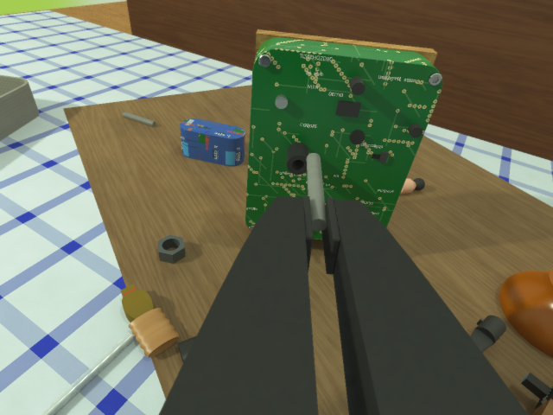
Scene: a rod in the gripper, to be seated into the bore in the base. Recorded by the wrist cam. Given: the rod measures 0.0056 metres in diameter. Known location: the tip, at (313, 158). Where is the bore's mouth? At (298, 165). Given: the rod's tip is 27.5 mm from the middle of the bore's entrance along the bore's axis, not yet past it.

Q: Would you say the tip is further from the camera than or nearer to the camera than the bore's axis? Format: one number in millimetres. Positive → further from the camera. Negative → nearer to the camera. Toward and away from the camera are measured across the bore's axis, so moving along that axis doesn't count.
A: -20
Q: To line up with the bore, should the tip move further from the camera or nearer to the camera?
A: Further
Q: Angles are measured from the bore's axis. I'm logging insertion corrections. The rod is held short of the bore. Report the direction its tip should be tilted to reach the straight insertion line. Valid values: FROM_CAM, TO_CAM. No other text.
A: FROM_CAM
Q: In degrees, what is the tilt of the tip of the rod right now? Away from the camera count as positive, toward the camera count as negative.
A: -2.1°
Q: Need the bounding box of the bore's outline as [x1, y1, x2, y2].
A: [292, 159, 304, 170]
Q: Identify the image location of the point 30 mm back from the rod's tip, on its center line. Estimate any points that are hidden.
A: (316, 207)
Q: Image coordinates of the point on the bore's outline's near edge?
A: (297, 159)
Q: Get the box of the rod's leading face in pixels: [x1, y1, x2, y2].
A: [306, 152, 320, 164]
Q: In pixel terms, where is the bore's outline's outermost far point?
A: (298, 170)
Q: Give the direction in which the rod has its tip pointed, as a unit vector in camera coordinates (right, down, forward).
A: [0.04, -0.66, 0.75]
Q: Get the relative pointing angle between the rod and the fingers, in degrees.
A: 4.7°
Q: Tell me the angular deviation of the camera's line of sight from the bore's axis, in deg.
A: 32.1°
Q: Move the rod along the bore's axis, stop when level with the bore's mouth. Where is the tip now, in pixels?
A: (310, 128)
